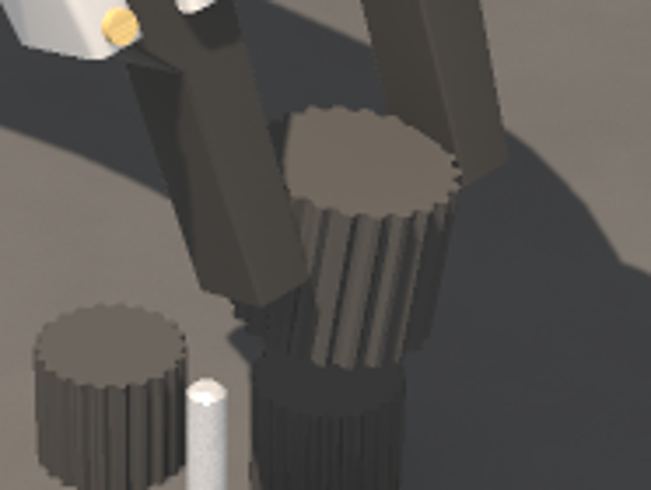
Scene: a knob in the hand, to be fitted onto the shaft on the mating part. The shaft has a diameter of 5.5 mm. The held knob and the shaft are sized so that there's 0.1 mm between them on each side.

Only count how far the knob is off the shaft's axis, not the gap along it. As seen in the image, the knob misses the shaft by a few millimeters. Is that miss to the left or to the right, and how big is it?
To the right, 17.0 mm

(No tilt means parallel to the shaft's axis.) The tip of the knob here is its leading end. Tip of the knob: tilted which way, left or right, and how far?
8° to the left

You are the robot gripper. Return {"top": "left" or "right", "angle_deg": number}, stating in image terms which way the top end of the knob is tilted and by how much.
{"top": "right", "angle_deg": 8}

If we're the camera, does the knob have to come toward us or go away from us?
toward us

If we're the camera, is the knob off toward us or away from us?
away from us
